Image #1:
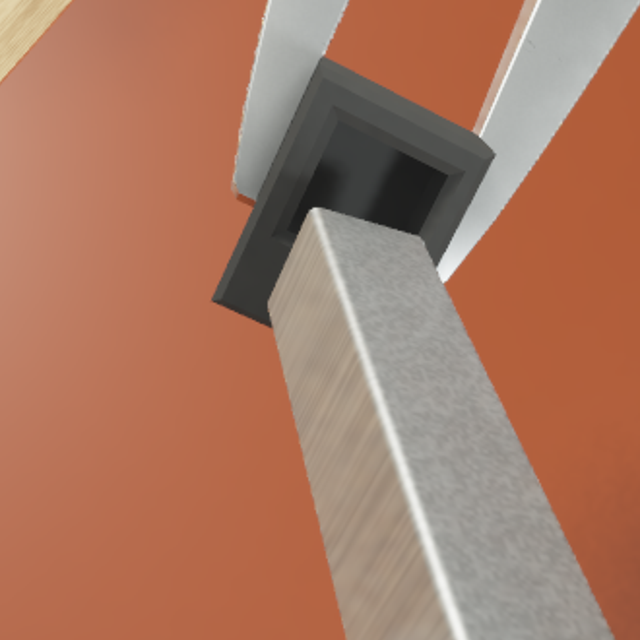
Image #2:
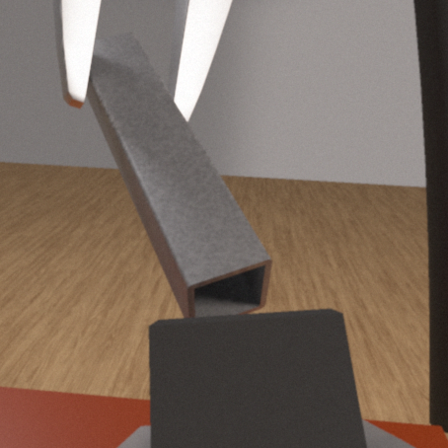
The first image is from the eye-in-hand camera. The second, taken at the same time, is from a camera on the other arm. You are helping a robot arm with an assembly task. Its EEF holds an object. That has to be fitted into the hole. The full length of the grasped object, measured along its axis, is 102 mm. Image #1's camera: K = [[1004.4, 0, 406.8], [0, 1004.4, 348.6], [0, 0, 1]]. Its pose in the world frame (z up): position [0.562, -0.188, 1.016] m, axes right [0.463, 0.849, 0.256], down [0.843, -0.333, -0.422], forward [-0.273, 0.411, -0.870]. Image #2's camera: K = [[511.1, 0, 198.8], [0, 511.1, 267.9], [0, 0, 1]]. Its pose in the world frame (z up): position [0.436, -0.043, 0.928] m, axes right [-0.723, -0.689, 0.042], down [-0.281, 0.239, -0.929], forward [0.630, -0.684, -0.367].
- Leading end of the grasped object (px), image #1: (345, 274)
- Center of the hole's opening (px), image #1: (367, 204)
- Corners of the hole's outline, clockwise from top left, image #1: (338, 121), (449, 177), (394, 283), (286, 232)
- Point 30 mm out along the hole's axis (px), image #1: (370, 244)
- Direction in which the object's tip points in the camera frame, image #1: [-0.24, -0.60, 0.76]
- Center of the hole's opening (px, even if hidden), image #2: (237, 338)
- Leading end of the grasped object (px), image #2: (229, 297)
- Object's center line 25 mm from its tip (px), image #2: (190, 222)
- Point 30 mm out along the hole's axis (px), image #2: (226, 209)
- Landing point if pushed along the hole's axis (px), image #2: (233, 351)
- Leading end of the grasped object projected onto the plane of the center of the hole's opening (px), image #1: (345, 256)
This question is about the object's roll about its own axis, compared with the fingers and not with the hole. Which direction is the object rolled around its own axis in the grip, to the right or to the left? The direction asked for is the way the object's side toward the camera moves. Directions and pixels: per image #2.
Left
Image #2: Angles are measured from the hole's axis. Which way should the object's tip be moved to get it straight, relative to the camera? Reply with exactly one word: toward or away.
away
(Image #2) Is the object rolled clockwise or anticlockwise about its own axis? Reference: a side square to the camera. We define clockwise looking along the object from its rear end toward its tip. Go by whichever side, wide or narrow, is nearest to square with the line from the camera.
Anticlockwise
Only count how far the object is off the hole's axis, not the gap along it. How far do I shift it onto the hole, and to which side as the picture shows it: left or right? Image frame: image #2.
1.1 mm to the right
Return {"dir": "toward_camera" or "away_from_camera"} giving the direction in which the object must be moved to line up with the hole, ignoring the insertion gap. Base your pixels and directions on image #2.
{"dir": "toward_camera"}
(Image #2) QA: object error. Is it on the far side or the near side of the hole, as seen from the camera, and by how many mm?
Far side, 9.6 mm
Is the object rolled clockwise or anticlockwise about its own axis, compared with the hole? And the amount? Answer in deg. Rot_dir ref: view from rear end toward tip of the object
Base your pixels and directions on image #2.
4° anticlockwise
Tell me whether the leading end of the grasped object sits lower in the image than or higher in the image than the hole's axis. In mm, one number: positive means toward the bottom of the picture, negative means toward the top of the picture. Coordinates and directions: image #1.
8.8
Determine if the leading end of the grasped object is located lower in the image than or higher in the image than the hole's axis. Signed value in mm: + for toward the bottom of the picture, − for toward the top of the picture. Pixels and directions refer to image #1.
8.8
